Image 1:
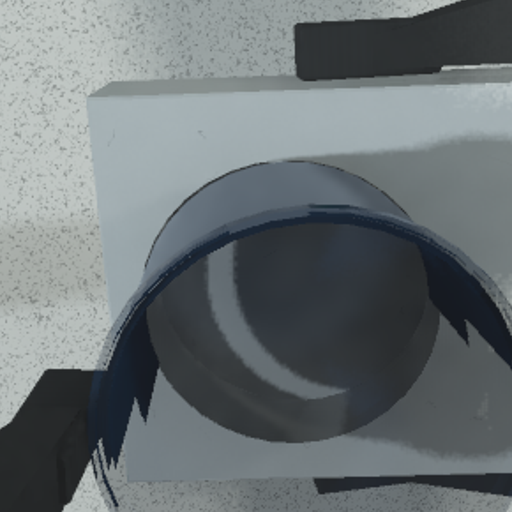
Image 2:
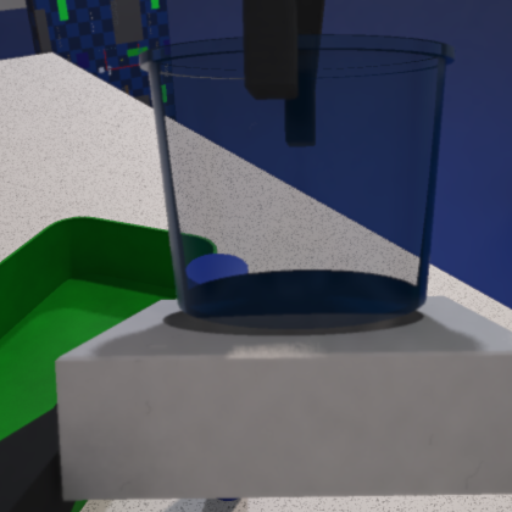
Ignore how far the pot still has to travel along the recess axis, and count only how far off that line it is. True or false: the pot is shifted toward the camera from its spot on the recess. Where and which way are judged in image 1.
True

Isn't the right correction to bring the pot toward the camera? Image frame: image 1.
No

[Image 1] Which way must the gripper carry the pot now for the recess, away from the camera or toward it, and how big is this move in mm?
Away from the camera, 1.9 mm.

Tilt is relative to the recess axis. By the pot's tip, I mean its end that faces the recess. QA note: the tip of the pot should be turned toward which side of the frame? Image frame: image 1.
Right
